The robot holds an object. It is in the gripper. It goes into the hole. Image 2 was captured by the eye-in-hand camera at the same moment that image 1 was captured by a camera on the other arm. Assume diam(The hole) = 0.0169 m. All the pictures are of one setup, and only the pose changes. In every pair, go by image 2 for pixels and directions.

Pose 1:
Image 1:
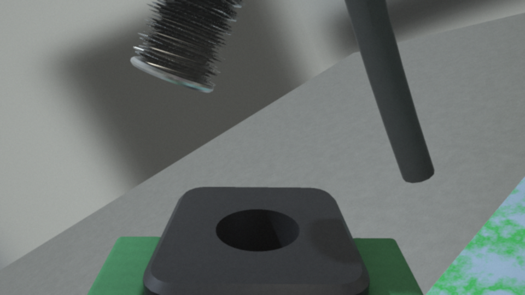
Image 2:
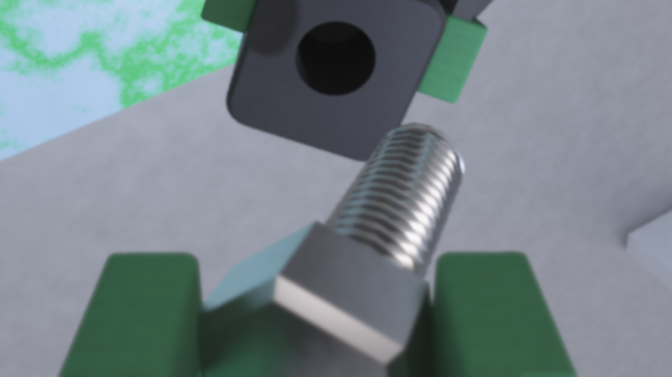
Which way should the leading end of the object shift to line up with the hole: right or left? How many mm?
Left, 12.7 mm

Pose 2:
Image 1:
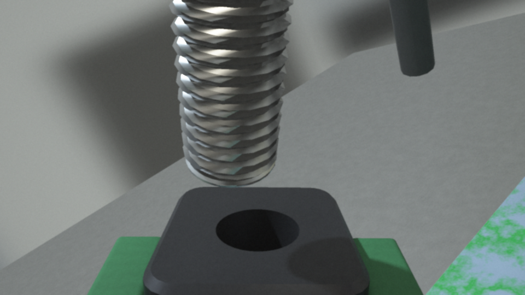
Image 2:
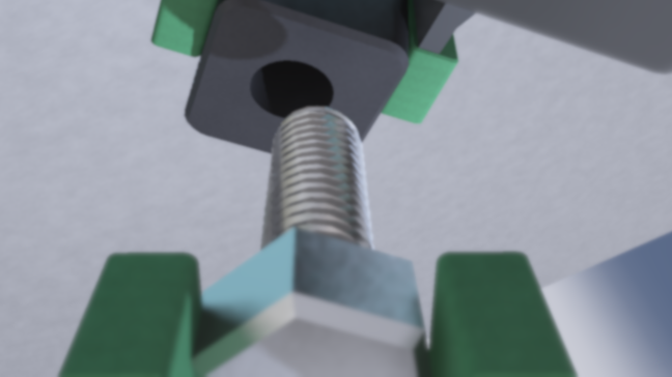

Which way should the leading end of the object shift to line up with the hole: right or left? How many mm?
Left, 6.0 mm
